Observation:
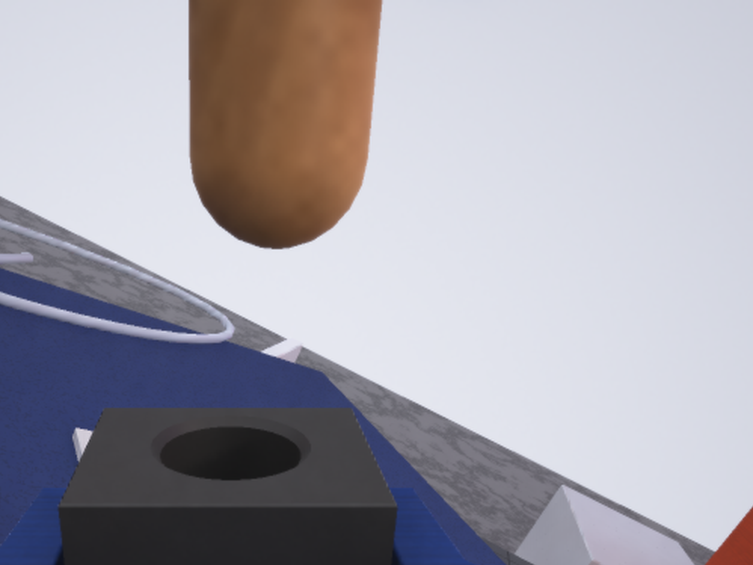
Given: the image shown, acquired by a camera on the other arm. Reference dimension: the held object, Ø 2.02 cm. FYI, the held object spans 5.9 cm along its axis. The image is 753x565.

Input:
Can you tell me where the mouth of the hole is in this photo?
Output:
(230, 444)
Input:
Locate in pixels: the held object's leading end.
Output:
(274, 246)
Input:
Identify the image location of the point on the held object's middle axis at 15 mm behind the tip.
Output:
(280, 106)
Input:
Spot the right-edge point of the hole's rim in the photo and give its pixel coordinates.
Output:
(301, 445)
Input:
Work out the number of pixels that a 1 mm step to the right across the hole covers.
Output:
6.8
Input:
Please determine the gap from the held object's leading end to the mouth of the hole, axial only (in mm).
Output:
29.2
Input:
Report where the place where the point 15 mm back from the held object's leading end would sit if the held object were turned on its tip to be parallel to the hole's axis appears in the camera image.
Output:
(278, 106)
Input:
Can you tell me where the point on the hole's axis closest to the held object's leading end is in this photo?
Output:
(231, 238)
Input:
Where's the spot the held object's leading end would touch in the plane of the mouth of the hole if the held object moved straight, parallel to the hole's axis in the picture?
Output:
(268, 467)
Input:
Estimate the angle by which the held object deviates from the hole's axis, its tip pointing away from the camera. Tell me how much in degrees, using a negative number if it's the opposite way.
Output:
0
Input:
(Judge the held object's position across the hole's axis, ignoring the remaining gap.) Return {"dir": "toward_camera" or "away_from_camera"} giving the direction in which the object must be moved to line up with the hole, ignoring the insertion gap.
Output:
{"dir": "away_from_camera"}
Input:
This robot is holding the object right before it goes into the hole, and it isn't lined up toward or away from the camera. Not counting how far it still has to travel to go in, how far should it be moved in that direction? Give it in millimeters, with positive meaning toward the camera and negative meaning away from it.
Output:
-7.7 mm
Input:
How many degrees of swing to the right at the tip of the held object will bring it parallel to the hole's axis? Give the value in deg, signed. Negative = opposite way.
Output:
1
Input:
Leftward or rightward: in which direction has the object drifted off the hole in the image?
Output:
Rightward
